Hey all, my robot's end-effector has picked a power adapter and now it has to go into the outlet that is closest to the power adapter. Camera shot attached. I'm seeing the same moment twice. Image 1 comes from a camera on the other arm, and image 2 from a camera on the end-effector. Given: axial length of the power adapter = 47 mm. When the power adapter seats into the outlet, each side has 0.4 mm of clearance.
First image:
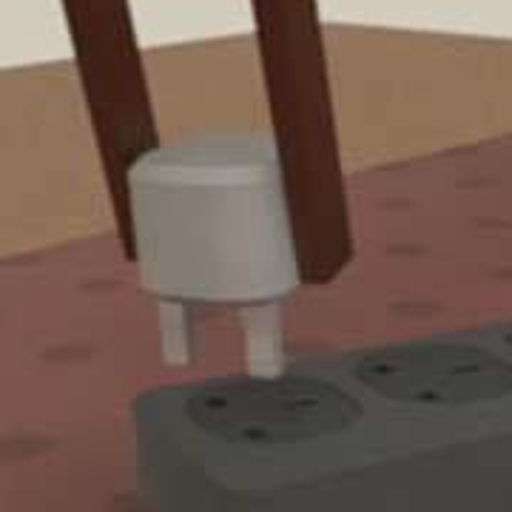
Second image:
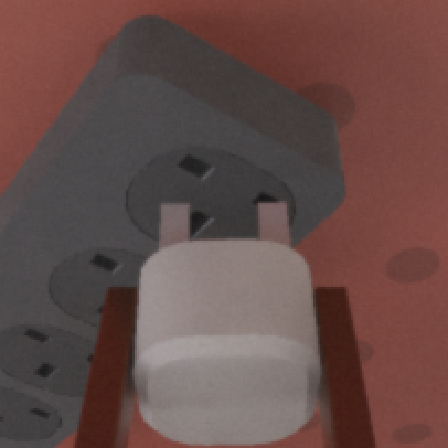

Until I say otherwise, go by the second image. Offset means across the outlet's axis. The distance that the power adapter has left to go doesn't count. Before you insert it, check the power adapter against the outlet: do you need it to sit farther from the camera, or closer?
Farther
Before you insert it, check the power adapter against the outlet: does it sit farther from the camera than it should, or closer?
Closer
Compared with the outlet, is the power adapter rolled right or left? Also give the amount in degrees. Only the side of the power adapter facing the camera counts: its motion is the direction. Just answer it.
35.3° left
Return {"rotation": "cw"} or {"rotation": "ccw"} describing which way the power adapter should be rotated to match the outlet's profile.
{"rotation": "cw"}
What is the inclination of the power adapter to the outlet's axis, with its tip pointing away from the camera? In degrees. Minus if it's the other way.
1.2
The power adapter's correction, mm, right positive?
-4 mm
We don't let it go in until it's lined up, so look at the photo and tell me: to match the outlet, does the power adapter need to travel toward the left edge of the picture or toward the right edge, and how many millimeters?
Toward the left edge, 4 mm
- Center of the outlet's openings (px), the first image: [272, 408]
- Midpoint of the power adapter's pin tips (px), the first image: [245, 355]
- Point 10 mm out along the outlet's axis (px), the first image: [270, 367]
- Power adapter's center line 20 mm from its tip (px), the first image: [237, 270]
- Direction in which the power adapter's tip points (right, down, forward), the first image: [0.05, 0.91, 0.40]
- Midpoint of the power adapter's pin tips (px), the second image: [224, 236]
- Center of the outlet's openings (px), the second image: [210, 208]
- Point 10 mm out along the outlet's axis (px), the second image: [209, 237]
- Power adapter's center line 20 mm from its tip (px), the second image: [225, 302]
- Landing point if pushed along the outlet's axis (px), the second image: [224, 195]
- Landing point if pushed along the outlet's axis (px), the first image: [248, 412]
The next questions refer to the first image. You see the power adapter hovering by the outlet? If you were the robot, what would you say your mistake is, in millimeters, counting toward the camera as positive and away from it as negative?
+2 mm
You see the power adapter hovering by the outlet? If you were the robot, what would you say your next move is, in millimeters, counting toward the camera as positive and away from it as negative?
-2 mm
